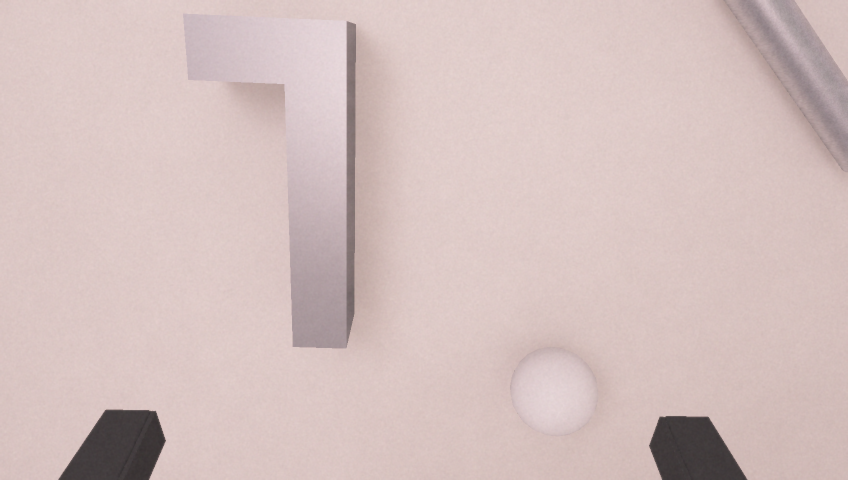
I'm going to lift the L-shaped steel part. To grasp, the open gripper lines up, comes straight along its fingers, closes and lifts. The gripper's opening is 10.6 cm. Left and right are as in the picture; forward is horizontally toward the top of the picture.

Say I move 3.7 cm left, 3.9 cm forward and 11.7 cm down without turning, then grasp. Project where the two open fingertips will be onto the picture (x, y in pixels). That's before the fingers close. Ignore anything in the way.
(176, 150) and (454, 156)

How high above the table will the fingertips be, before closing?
0.8 cm

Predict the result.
It's held firmly, and lifts cleanly.

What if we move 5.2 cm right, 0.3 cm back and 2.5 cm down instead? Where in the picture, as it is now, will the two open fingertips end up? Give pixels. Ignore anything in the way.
(405, 373) and (812, 378)

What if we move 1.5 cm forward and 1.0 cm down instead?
(171, 337) and (644, 344)

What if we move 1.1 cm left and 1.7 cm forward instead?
(94, 355) and (609, 361)

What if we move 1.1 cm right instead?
(214, 425) and (705, 430)

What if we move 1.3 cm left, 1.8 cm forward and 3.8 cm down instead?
(162, 282) and (560, 288)
